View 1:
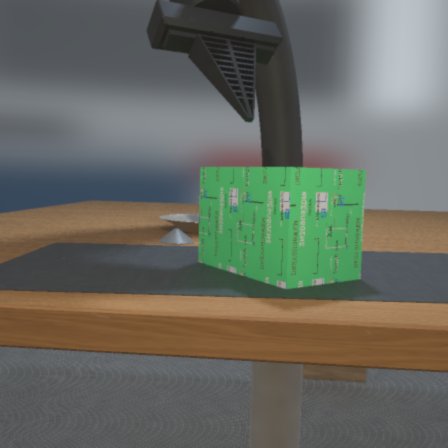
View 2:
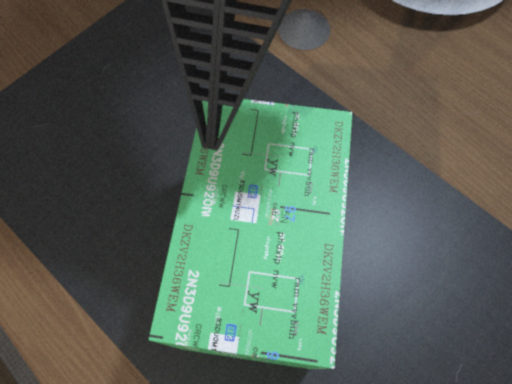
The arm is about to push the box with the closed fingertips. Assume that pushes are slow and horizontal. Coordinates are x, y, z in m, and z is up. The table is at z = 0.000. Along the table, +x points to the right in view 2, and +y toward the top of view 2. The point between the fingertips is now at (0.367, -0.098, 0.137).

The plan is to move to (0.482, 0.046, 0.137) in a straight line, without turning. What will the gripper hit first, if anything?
Nothing
